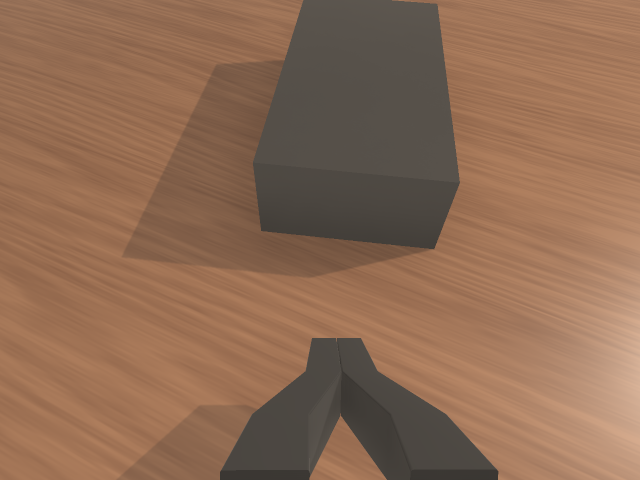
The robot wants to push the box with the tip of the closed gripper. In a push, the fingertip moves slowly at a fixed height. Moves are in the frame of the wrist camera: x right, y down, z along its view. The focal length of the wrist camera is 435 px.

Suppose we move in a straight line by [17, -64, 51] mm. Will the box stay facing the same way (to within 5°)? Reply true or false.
true

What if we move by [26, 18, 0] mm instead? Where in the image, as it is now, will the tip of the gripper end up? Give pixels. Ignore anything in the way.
[411, 410]

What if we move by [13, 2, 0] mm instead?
[373, 362]
